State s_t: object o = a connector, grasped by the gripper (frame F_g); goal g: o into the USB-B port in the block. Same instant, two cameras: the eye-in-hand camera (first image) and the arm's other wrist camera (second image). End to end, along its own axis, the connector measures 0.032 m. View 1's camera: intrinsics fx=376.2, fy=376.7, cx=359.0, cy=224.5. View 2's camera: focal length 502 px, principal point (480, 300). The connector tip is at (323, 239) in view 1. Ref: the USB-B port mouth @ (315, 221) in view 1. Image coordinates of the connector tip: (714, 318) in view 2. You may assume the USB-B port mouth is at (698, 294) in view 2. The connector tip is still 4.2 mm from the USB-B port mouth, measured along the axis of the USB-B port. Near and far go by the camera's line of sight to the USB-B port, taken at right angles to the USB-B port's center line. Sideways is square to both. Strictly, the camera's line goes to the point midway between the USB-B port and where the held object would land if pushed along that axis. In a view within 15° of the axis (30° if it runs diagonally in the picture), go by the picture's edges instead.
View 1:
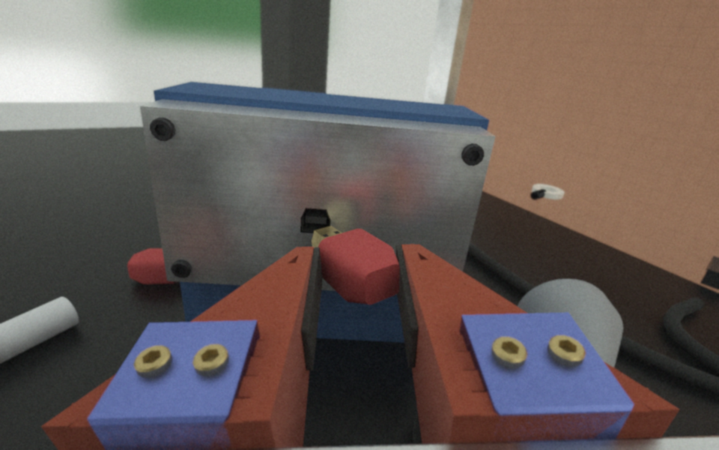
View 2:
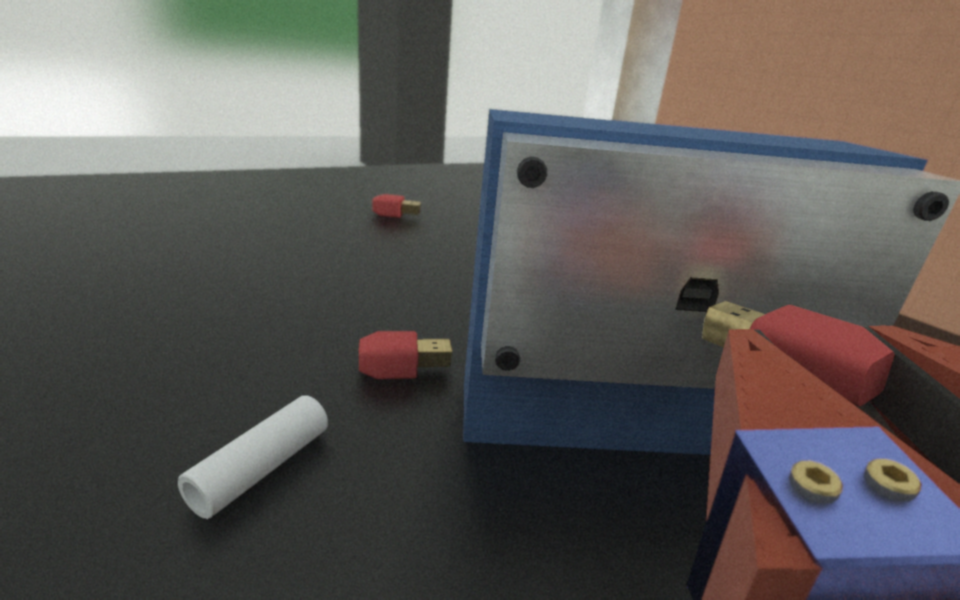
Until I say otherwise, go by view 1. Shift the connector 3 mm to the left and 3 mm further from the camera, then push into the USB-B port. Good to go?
Not yet. That move goes the wrong way. Tilt the connector's tail end 27.9° to the left and 11.0° further from the camera, pivoting on its tip. Roll it 7.4° clockwise, as seen from its tail end. Shift the connector 3 mm to the left and 3 mm nearer to the camera. Then push it straight in.
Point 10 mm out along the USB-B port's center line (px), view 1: (312, 236)
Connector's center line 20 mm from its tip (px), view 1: (357, 264)
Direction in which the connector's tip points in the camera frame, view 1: [-0.51, -0.30, 0.81]
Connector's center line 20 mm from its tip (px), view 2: (806, 353)
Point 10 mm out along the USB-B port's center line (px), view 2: (718, 315)
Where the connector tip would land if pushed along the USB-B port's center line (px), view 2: (706, 310)
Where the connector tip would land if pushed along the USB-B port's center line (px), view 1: (324, 232)
